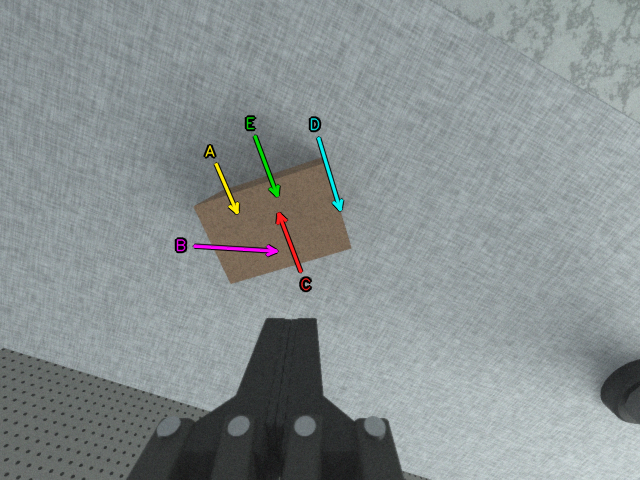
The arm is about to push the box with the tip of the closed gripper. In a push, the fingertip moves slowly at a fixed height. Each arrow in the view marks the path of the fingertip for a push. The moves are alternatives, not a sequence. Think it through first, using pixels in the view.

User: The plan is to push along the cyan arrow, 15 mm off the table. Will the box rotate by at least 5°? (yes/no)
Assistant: Center of mass: (280, 216)
Path: (318, 138) to (340, 209)
Looking along the push, its line passes 52 mm left of the center of mass.
Pushing on the left turns it clockwise.
Answer: yes

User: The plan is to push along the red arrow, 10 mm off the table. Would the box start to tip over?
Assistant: Center of mass: (280, 216)
Path: (300, 271) to (278, 214)
The push is 10 mm up, and the edge of the base is 35 mm past the center of mass.
Tipping takes table friction over about 3.5, and most tables have less.
Answer: No.
